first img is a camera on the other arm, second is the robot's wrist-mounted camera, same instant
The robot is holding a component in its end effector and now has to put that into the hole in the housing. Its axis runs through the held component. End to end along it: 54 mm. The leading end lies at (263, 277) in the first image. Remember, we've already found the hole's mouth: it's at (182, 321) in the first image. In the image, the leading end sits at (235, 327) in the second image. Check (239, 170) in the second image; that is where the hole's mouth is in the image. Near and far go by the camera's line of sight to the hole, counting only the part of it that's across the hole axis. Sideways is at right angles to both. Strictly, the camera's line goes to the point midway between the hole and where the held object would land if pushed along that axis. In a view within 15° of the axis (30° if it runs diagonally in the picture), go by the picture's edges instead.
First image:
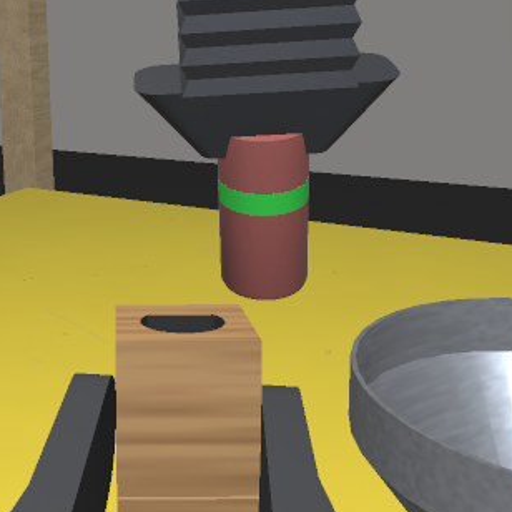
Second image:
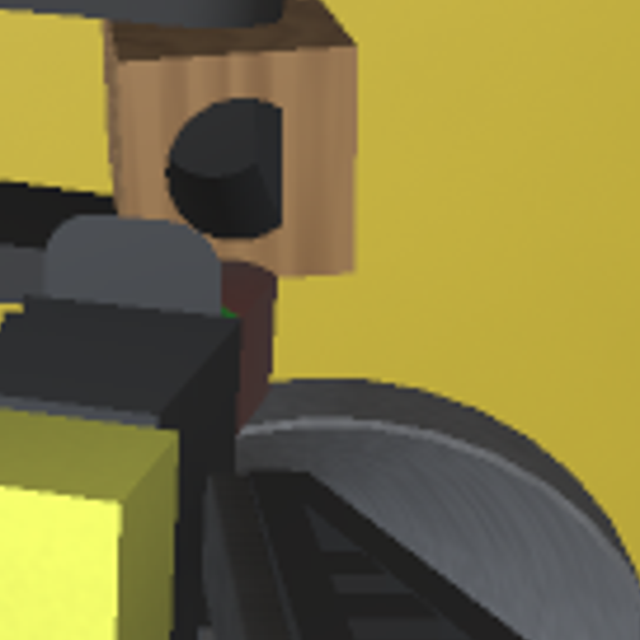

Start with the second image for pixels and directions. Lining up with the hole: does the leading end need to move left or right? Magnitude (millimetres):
4.0 mm right
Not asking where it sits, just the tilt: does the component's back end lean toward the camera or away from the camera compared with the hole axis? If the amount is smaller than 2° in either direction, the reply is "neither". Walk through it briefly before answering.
Leading end at (235, 327)
30 mm back along its center line: (115, 464)
If it were straight, that would be at (285, 499)
The difference has a component of 73.6 px toward the camera
At about 14.78 px/mm, that's 73.6 / 14.78 = 5.0 mm
Its back end leans asin(5.0 / 30) = 10° that way, so its leading end points away from the camera
Final answer: Toward
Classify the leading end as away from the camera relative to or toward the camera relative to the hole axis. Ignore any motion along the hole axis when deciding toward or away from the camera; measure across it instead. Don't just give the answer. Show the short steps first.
The second image: leading end at (235, 327), hole at (239, 170)
The first image: leading end at (263, 277), hole at (182, 321)
Let g be the gap along the axis, d the offset away from the second image's camera, and s the offset to the right in the second image
s ≈ -4.0 mm
In the second image it looks 10.8 mm out along the axis: 0.29 g + 0.96 d + 0.05 s = 10.8
In the first image it looks 5.7 mm out along the axis: 0.97 g + 0.1 d + 0.24 s = 5.7
Solving: g = 5.9 mm, d = 9.7 mm
Final answer: Away
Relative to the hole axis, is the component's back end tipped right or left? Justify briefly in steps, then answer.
Leading end at (235, 327)
30 mm back along its center line: (115, 464)
If it were straight, that would be at (285, 499)
The difference has a component of 150.1 px left
At about 16.52 px/mm, that's 150.1 / 16.52 = 9.1 mm
Its back end leans asin(9.1 / 30) = 18° that way, so its leading end points right
Final answer: Left
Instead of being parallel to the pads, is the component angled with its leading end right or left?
Right
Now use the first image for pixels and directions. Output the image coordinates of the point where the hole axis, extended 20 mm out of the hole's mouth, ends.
(182, 169)
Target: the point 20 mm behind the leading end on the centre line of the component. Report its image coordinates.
(262, 134)
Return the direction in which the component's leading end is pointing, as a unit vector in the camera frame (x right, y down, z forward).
[0.08, 0.91, 0.40]
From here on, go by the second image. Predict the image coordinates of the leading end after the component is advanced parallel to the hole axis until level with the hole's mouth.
(227, 301)
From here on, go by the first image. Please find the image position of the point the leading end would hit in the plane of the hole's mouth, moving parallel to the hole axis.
(263, 322)
